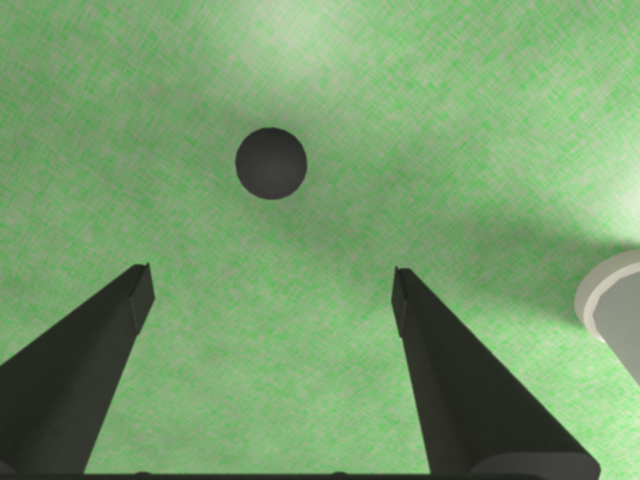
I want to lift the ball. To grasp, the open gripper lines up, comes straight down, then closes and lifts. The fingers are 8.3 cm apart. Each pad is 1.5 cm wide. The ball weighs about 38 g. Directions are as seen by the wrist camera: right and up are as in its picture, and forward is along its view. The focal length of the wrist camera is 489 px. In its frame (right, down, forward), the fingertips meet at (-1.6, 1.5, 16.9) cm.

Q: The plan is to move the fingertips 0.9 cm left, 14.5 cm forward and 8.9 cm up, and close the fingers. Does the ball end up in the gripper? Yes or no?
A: No
